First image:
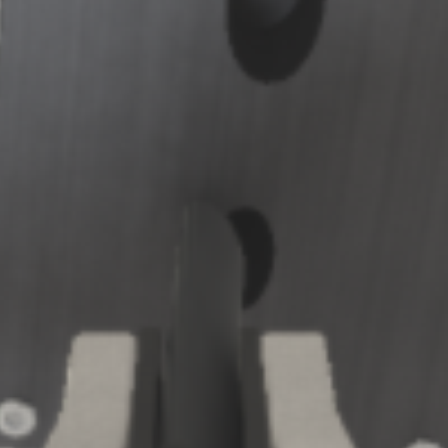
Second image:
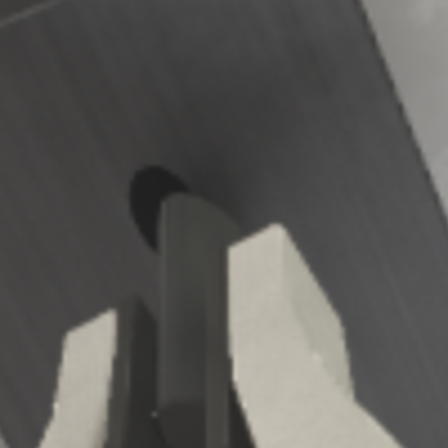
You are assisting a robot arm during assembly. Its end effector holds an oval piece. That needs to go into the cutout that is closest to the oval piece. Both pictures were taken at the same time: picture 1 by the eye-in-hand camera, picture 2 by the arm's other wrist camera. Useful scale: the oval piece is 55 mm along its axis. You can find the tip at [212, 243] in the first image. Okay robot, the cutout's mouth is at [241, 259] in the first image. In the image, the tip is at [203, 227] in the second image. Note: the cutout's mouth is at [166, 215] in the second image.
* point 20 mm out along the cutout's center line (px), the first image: [245, 329]
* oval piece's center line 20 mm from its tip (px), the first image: [207, 319]
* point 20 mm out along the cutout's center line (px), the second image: [163, 287]
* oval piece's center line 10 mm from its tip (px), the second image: [204, 257]
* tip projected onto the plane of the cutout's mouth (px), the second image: [203, 221]
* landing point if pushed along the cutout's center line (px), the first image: [212, 238]
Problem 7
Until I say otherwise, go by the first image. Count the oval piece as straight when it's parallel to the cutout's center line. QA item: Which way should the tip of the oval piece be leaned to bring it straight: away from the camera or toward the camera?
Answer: The tip should be leaned 2° away from the camera.
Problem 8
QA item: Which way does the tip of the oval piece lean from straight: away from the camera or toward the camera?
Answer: The tip leans 2° toward the camera.
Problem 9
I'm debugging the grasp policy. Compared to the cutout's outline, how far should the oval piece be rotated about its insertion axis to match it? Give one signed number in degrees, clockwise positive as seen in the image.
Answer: 30°
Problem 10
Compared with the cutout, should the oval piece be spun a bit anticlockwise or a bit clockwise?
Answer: clockwise
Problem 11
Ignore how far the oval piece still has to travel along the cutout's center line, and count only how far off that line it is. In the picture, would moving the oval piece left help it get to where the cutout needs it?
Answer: No
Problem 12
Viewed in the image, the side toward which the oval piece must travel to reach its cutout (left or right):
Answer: Right
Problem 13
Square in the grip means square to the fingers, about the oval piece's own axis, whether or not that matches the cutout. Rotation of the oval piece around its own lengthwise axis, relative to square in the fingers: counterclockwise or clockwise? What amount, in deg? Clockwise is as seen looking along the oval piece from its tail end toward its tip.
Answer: 23° counterclockwise
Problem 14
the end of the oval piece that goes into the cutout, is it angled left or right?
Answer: right
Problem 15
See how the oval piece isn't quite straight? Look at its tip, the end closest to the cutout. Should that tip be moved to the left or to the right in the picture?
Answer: Left
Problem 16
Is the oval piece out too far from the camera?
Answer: No
